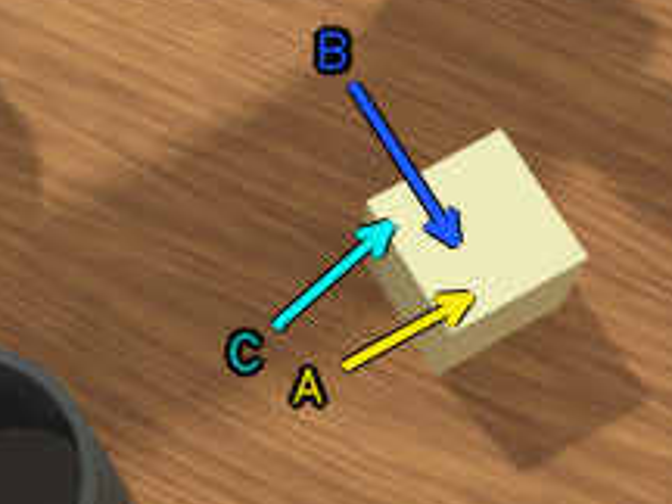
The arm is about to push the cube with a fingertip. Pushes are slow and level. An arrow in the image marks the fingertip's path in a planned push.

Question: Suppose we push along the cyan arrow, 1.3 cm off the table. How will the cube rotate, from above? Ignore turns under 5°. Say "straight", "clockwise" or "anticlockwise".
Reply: clockwise
